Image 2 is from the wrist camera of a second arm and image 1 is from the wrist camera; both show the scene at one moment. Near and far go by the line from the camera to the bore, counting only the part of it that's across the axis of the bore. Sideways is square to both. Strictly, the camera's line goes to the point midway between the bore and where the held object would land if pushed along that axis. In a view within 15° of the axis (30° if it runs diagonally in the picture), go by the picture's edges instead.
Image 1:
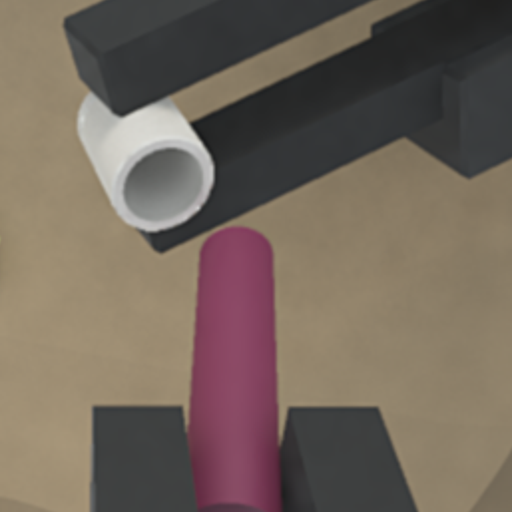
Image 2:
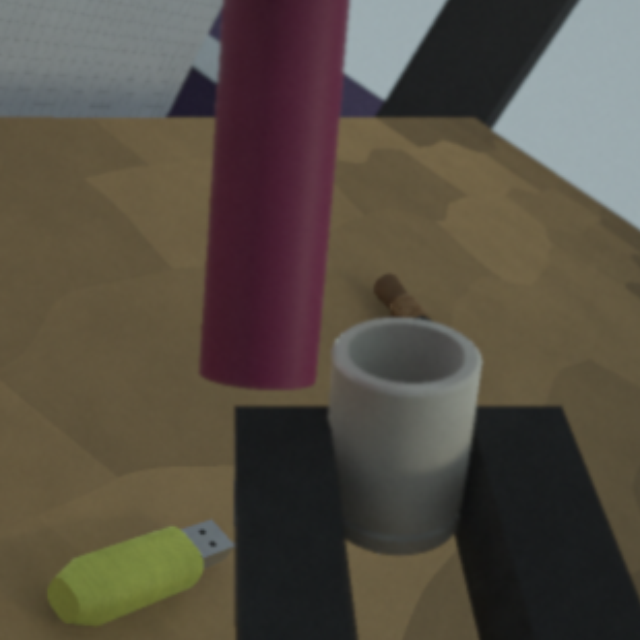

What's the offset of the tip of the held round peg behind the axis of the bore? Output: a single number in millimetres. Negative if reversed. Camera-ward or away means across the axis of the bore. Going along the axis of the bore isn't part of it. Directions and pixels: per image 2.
-10.3
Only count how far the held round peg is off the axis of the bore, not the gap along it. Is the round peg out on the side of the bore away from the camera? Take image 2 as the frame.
No
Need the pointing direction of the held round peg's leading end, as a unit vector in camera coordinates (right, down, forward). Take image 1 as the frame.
[0.13, -0.67, 0.73]
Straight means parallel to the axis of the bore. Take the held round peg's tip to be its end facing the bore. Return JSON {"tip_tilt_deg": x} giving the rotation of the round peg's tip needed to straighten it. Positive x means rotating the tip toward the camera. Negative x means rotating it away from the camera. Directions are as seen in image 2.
{"tip_tilt_deg": -21}
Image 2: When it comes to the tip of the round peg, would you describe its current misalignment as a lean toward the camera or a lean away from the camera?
Toward
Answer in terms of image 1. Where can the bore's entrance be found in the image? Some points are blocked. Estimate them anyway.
(163, 185)
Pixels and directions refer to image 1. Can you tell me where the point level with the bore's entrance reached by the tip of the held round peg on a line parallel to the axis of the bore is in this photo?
(231, 249)
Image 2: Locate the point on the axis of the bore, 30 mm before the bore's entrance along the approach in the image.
(431, 86)
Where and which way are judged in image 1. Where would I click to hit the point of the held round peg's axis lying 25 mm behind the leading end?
(234, 356)
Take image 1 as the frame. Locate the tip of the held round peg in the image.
(236, 256)
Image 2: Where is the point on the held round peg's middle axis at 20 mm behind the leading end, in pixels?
(272, 182)
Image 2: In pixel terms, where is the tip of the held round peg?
(257, 376)
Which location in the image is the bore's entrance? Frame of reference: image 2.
(406, 352)
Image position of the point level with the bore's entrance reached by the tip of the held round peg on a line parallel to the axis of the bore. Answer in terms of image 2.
(257, 395)
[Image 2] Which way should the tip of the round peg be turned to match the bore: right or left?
Right
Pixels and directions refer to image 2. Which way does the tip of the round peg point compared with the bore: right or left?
Left
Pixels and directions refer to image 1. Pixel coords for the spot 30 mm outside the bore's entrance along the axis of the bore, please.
(230, 299)
